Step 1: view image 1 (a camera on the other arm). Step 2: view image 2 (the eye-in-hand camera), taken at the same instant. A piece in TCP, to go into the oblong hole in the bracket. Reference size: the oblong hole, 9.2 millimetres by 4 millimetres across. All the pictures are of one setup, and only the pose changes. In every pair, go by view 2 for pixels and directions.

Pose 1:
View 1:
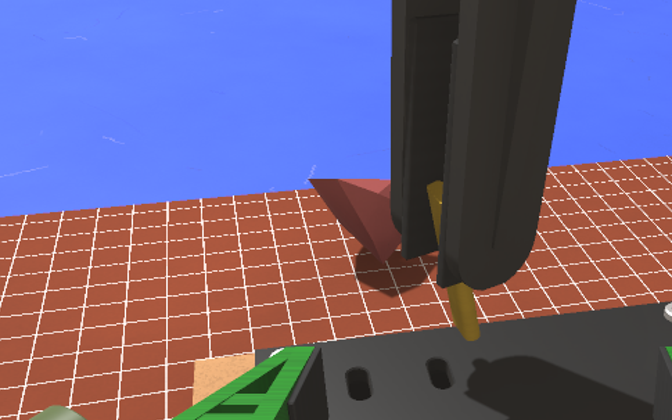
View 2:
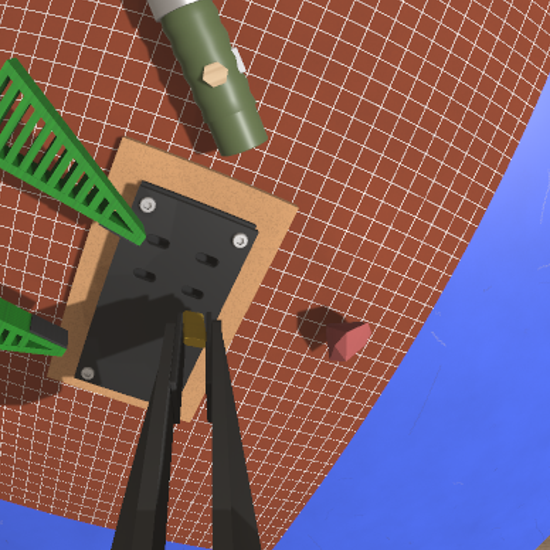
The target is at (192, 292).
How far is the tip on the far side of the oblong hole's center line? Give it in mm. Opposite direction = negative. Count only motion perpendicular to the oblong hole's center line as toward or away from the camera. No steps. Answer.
6.1
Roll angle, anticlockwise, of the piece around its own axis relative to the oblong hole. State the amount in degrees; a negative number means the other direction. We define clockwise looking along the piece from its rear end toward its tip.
9.8
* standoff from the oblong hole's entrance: 7.7 mm

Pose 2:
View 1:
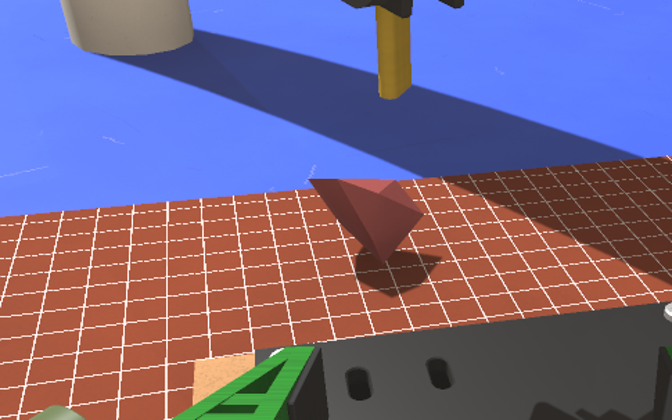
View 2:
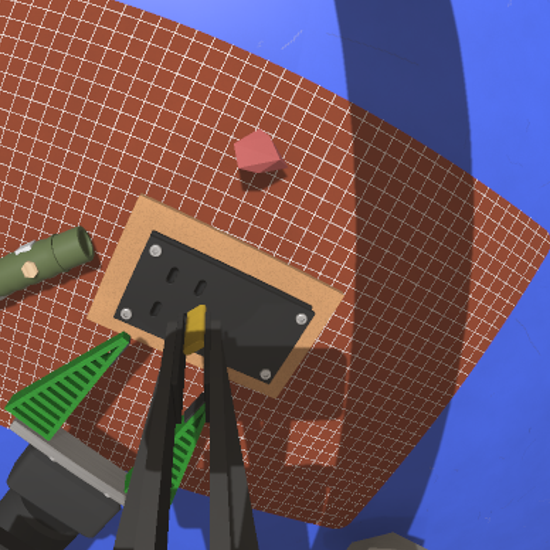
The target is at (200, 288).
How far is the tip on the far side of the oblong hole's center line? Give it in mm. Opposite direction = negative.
-11.4
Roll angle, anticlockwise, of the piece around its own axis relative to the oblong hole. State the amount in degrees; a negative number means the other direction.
-30.9
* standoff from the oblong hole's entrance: 50.4 mm

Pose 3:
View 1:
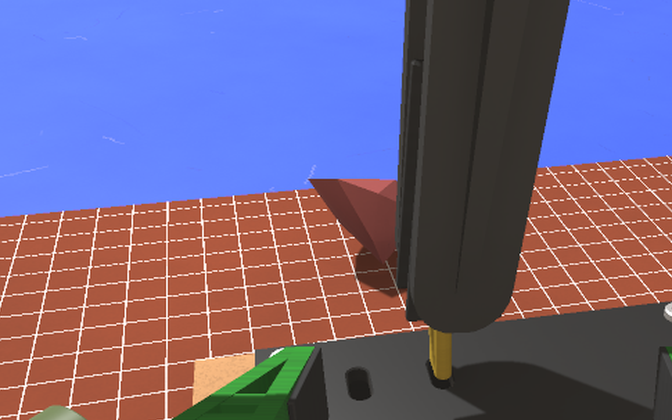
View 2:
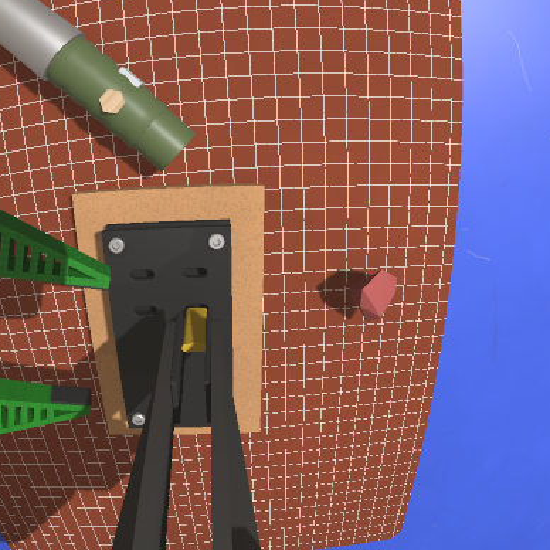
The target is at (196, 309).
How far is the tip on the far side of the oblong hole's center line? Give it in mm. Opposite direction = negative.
0.0
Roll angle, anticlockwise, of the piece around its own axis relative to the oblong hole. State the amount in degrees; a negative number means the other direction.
0.0
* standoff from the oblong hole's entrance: 1.5 mm

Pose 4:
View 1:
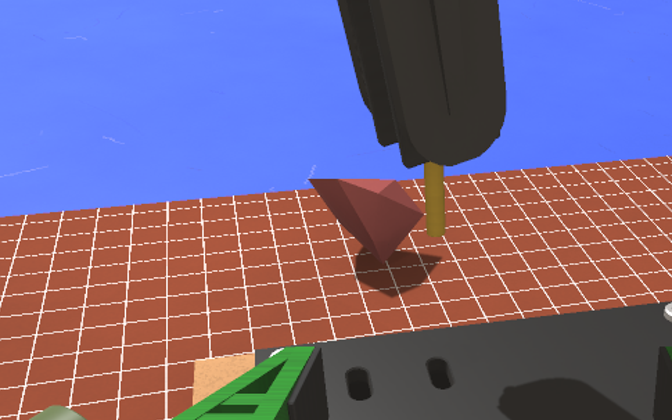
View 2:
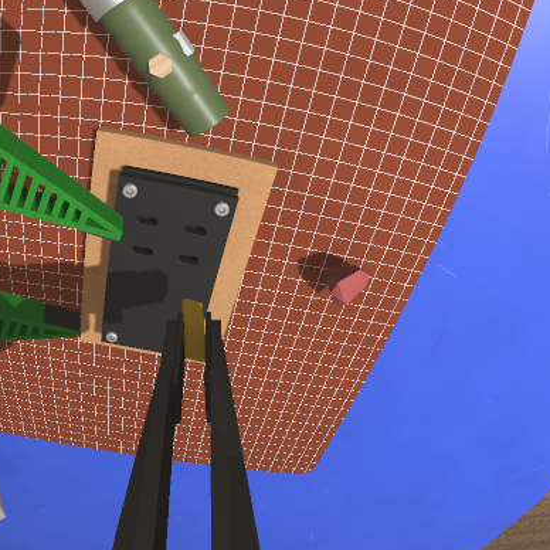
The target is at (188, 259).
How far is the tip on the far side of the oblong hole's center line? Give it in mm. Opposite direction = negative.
0.4
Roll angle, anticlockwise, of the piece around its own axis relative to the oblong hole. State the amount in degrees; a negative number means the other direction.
-12.1
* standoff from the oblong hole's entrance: 28.8 mm

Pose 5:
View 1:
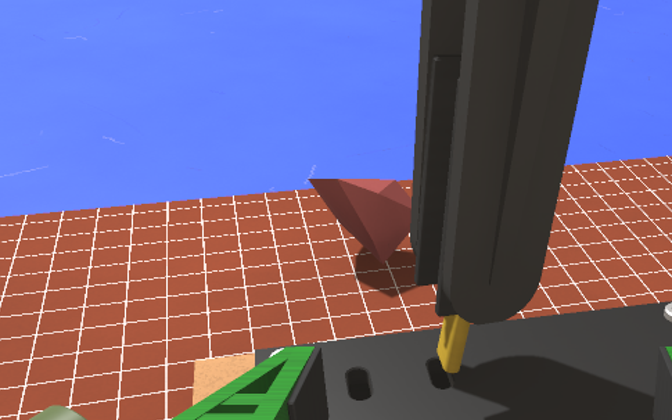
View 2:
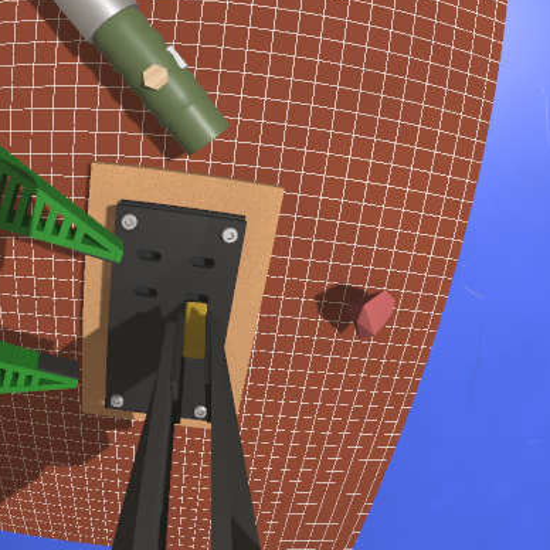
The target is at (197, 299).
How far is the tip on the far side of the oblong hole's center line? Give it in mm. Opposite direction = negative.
1.5
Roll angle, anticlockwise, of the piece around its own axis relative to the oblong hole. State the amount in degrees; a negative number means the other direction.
0.8
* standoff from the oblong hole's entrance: 2.6 mm
